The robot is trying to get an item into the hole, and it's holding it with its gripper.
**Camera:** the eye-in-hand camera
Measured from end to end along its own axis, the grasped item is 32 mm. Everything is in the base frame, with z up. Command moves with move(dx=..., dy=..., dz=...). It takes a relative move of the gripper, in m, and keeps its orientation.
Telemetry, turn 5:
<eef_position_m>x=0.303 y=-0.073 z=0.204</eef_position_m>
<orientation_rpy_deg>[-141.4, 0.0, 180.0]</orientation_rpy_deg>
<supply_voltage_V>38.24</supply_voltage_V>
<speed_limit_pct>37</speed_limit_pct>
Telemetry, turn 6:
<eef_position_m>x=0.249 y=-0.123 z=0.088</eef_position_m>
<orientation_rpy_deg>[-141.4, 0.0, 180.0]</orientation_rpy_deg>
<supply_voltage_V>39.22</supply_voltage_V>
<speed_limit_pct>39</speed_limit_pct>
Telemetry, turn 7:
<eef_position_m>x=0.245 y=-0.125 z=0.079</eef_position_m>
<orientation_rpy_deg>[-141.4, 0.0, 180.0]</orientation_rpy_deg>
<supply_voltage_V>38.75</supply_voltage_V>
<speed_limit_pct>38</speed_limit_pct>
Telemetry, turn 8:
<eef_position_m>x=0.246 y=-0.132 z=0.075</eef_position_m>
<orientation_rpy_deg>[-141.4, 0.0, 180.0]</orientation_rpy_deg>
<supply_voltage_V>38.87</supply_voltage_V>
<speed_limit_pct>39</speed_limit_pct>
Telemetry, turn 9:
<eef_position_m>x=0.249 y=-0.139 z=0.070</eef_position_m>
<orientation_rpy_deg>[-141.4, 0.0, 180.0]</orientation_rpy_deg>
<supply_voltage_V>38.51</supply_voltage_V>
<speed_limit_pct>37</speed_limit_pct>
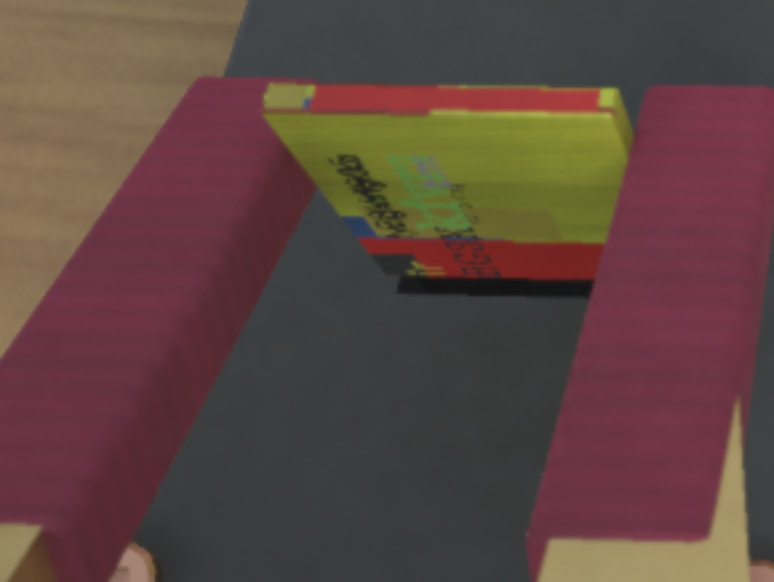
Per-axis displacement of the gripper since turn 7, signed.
x=0.004 y=-0.014 z=-0.009

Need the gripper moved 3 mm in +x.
move(dx=0.003, dy=0.000, dz=0.000)
